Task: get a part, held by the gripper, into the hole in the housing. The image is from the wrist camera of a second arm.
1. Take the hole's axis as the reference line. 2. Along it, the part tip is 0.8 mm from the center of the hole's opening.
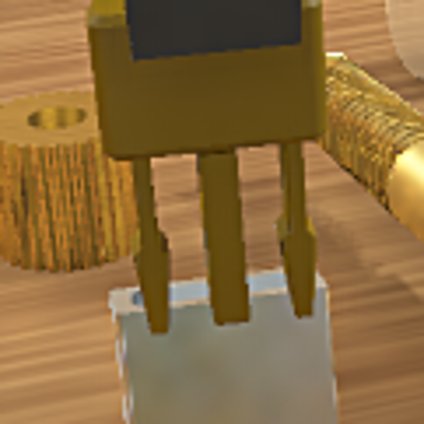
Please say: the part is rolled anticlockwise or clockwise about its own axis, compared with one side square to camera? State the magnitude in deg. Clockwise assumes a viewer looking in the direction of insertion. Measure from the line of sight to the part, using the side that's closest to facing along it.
3.9° anticlockwise

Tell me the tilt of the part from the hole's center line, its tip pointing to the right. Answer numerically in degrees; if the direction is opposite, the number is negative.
-0.8

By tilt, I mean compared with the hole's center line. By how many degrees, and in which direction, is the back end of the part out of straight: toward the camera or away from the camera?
9.9°, toward the camera

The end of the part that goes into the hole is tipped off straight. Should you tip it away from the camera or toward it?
toward

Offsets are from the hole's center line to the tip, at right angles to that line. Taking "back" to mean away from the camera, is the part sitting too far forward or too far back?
too far forward

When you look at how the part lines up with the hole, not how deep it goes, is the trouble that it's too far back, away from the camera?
No

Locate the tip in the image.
(229, 313)

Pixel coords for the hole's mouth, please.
(216, 288)

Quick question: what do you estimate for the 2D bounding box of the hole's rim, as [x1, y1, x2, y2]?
[129, 270, 306, 307]

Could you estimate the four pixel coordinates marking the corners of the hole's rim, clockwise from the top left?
(129, 292), (295, 270), (306, 284), (133, 307)

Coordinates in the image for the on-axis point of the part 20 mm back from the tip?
(215, 150)

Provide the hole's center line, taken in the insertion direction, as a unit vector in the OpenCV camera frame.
[0.09, 0.95, 0.29]

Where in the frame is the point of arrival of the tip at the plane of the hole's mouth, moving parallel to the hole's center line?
(230, 319)

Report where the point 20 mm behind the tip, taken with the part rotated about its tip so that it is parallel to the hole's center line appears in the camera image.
(212, 143)

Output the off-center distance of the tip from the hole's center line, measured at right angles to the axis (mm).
15.2
